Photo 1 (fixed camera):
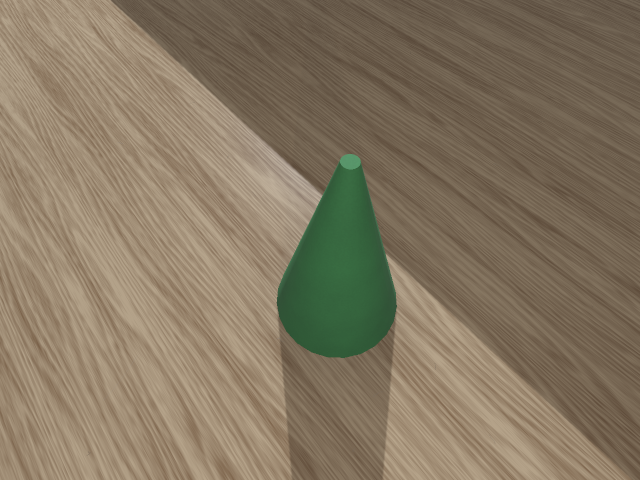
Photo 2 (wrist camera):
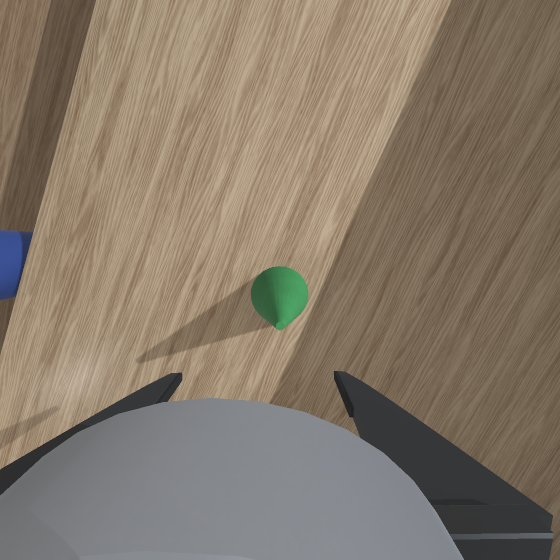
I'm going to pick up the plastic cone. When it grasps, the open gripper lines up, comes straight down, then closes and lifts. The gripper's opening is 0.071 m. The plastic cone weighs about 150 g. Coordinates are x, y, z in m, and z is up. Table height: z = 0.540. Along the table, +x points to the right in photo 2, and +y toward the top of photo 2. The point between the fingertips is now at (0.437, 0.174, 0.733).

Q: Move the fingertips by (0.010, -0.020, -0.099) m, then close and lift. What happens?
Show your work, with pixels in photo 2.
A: Open fingertips: (238, 337) and (319, 336)
Their height above the table: 0.094 m
Way in: clear.
Between the pads: nothing. They close 0.006 m to the side of it.
Answer: The fingers miss it, and close on air.

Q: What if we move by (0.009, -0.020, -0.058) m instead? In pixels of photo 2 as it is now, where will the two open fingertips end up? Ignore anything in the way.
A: (228, 359) and (328, 358)

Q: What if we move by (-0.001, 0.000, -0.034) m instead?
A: (201, 346) and (319, 345)
